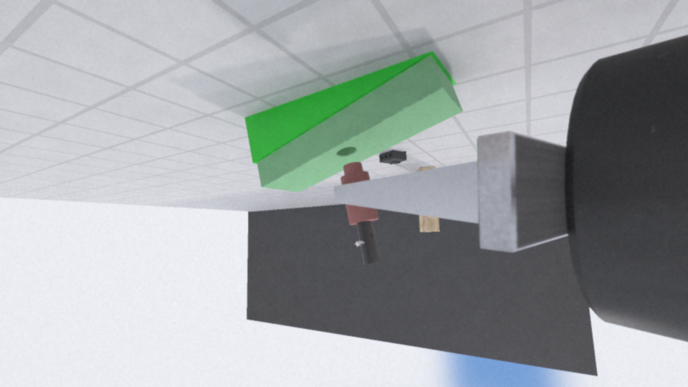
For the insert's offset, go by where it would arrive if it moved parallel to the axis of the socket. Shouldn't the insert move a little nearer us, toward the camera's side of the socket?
No
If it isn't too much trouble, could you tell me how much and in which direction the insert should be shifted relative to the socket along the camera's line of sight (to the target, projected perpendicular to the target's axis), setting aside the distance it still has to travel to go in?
11 mm away from the camera
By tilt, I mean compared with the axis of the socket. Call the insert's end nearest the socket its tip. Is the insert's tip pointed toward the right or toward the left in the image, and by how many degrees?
Toward the right, 3°
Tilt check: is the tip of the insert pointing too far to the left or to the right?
right
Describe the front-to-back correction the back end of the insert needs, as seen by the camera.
Leaning toward the camera
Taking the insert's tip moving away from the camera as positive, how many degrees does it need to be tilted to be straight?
5°
